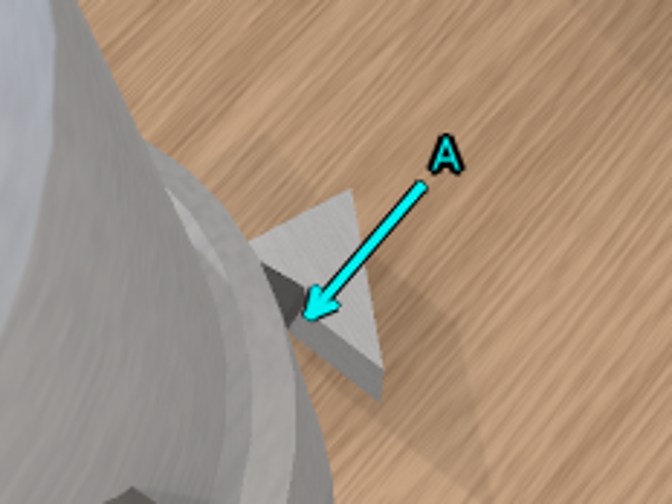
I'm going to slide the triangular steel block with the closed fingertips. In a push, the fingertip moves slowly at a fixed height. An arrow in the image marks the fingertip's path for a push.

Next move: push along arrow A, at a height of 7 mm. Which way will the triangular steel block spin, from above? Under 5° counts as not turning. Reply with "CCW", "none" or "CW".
CCW
